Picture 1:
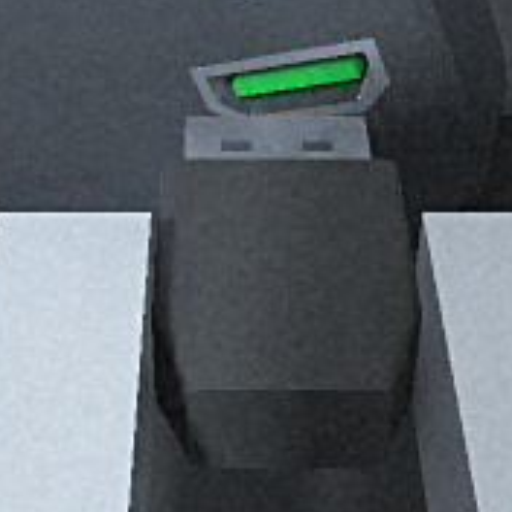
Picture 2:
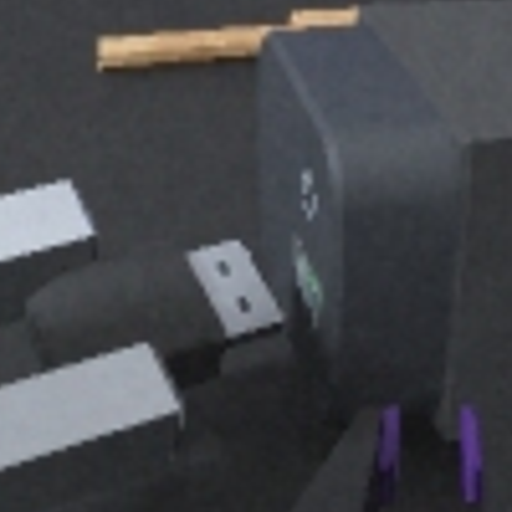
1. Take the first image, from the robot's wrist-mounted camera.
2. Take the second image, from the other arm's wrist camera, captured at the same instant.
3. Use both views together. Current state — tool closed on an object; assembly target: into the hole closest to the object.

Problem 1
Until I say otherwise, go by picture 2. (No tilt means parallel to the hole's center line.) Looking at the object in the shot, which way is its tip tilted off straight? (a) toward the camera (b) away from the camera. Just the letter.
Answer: b
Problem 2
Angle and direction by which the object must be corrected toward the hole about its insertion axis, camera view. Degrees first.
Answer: 22° counterclockwise
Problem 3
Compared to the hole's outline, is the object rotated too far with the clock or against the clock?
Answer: with
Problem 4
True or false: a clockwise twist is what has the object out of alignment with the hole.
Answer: True
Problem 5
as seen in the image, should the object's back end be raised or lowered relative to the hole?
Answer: it should be raised.
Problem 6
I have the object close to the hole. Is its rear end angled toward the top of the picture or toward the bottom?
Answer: Bottom
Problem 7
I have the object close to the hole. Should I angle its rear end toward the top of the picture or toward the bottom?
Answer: Top
